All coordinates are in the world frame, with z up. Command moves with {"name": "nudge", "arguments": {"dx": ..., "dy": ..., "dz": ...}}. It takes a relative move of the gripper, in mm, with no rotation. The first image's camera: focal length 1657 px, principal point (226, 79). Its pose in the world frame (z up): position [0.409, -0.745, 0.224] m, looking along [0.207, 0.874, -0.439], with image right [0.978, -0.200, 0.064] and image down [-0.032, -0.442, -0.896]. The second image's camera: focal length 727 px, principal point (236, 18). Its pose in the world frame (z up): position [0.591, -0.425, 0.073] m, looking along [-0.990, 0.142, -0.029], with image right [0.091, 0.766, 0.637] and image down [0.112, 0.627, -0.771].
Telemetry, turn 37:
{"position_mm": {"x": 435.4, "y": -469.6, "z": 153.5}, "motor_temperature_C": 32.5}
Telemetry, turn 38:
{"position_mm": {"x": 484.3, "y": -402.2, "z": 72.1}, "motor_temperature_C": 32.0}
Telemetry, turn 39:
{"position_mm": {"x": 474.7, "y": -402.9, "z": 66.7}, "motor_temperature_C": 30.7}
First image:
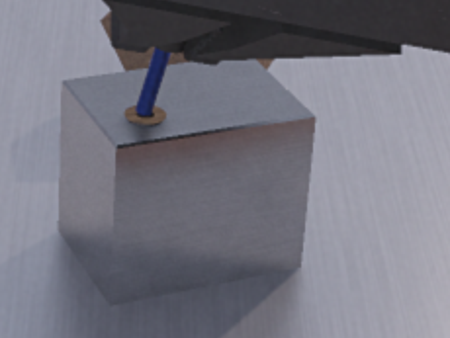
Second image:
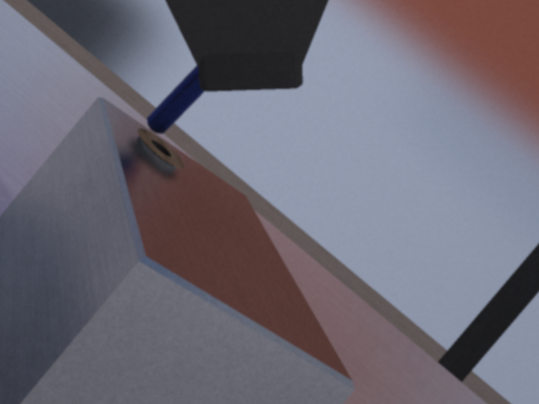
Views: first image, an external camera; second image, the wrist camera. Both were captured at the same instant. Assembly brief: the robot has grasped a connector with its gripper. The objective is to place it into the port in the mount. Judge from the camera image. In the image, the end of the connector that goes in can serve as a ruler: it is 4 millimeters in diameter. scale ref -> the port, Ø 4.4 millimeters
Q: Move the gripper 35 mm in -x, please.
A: {"name": "nudge", "arguments": {"dx": -35.0, "dy": 0.0, "dz": 0.0}}

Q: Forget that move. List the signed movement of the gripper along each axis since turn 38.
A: {"x": -9.6, "y": -0.7, "z": -5.4}

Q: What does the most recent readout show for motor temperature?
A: 30.7 C

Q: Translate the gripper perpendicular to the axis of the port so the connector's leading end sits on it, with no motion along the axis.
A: {"name": "nudge", "arguments": {"dx": 1.2, "dy": 3.1, "dz": 0.0}}
